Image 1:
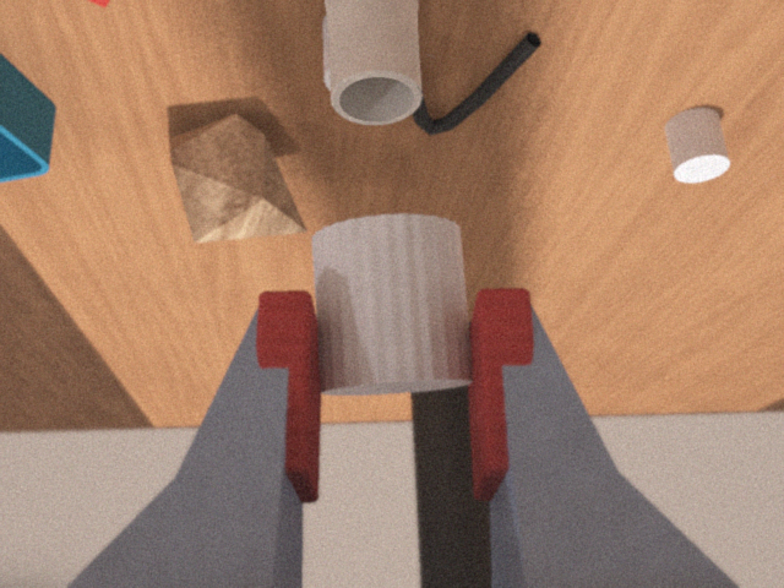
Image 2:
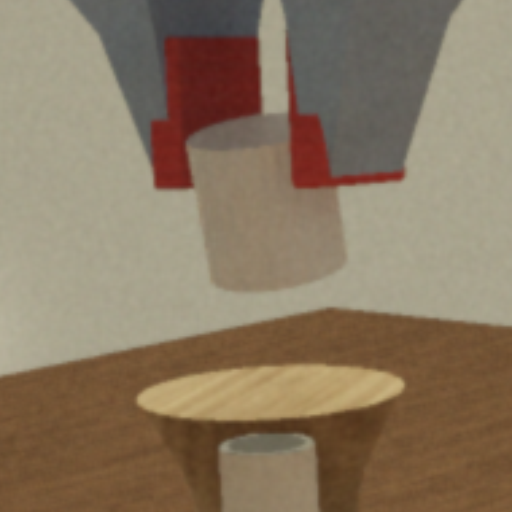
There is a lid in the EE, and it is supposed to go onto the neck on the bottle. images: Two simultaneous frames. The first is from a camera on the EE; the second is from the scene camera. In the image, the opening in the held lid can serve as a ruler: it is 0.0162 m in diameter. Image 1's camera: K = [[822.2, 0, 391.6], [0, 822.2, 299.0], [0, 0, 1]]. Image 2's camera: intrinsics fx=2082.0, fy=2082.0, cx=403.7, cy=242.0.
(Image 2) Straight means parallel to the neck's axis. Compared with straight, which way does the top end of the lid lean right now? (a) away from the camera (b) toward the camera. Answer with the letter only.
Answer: b
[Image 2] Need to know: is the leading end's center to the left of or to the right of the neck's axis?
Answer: Right
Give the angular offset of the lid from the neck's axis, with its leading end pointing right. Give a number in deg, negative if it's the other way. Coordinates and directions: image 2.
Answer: 6
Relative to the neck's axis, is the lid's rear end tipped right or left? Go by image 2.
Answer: Left
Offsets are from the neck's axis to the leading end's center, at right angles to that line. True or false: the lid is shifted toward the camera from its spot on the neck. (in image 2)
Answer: False
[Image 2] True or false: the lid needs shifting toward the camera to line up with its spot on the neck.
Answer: True
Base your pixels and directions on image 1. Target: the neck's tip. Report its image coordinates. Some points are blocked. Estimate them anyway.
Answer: (376, 100)
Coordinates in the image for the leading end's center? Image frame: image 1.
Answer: (386, 235)
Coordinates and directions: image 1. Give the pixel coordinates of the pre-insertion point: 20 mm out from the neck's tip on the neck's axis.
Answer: (382, 211)
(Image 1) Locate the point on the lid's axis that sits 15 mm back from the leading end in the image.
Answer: (393, 339)
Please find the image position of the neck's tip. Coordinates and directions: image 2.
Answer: (267, 443)
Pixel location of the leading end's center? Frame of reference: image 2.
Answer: (279, 268)
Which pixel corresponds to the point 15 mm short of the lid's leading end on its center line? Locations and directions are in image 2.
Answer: (263, 174)
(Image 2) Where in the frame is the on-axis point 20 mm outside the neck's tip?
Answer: (260, 313)
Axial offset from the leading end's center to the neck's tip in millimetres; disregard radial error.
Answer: 26 mm
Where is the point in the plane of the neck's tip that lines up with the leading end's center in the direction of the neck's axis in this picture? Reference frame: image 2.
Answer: (288, 437)
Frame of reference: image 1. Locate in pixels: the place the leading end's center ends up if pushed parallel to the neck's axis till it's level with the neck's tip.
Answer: (378, 82)
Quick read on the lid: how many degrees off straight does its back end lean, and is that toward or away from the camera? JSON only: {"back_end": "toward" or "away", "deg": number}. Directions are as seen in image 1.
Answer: {"back_end": "away", "deg": 11}
